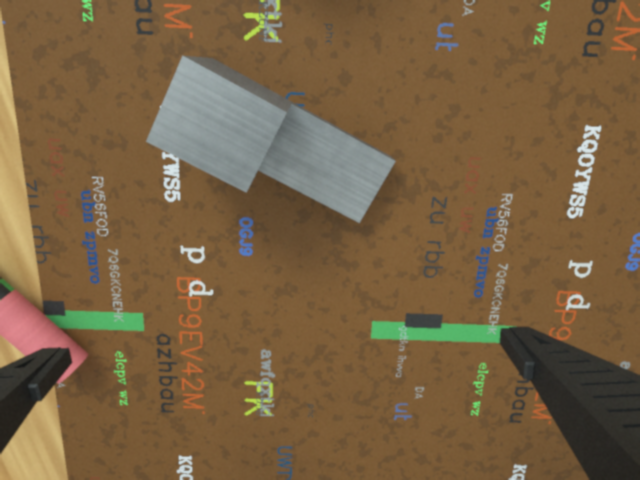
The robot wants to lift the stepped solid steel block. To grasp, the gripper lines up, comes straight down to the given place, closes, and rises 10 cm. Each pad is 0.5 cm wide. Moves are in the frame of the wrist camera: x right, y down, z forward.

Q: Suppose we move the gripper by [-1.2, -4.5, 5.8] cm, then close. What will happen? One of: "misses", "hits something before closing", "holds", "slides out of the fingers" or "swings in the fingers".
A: misses

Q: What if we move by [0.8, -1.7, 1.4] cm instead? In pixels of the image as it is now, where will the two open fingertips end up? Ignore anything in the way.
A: [126, 284] and [511, 266]

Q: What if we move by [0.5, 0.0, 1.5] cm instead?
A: [116, 342] and [498, 325]

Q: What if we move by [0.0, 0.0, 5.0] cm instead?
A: [141, 322] and [449, 308]

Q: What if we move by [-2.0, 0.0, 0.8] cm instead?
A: [10, 348] and [413, 330]
